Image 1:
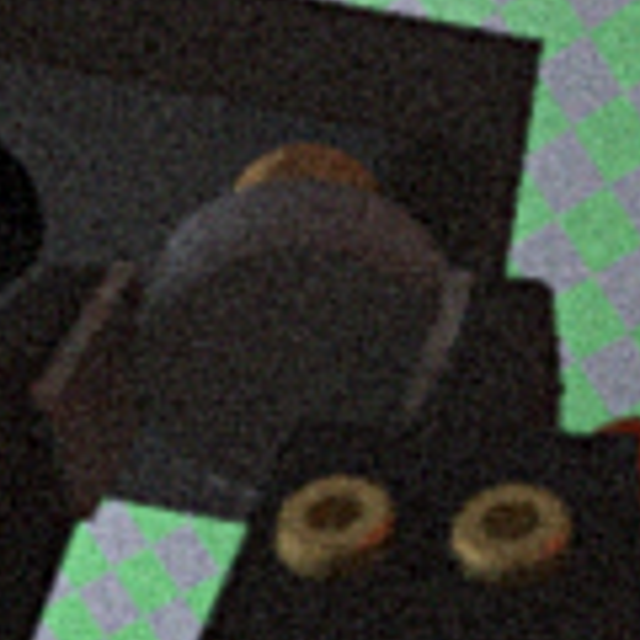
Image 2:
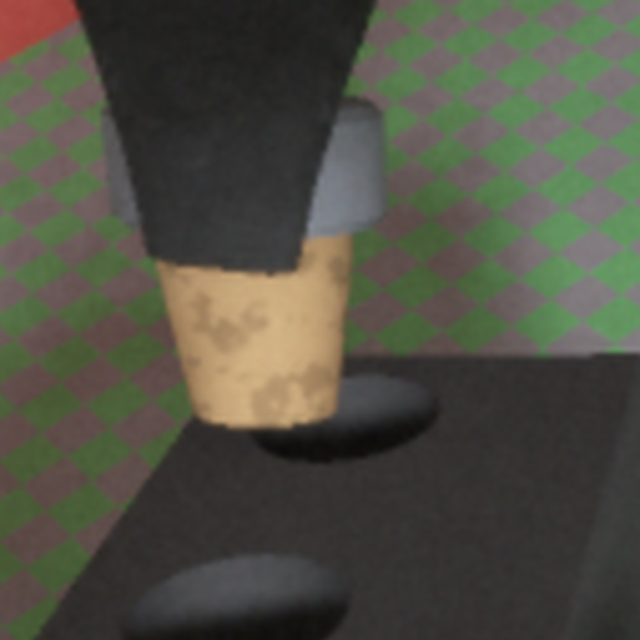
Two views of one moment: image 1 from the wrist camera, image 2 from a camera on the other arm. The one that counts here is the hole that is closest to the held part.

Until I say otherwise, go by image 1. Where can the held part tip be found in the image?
(308, 213)
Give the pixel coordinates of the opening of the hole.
(319, 281)
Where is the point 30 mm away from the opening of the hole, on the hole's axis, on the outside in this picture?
(218, 452)
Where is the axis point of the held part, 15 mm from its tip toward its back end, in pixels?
(304, 303)
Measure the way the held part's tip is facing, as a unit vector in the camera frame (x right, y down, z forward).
[-0.14, -0.47, 0.87]
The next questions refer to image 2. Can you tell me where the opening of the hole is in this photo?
(345, 417)
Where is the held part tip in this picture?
(265, 408)
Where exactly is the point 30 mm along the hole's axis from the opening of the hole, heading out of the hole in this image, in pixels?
(277, 65)
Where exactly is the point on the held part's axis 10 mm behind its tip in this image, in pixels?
(257, 292)
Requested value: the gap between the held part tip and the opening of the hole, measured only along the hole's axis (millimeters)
2
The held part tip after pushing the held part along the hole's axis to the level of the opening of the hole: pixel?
(269, 424)
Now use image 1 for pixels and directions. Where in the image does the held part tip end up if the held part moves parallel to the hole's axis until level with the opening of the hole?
(312, 206)
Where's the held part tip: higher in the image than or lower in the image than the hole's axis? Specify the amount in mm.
7 mm higher
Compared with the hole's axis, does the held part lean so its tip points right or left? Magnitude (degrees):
11.9° left
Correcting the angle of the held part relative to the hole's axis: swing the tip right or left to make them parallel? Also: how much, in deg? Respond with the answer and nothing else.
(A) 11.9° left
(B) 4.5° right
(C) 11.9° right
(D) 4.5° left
C
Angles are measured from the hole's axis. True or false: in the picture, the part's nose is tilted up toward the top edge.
True
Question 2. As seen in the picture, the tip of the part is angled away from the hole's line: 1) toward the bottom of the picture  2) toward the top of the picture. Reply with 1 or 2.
2
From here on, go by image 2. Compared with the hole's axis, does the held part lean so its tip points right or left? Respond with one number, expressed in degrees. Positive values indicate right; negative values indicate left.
-8.0
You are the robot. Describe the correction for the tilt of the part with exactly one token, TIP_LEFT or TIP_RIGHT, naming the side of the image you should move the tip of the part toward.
TIP_RIGHT
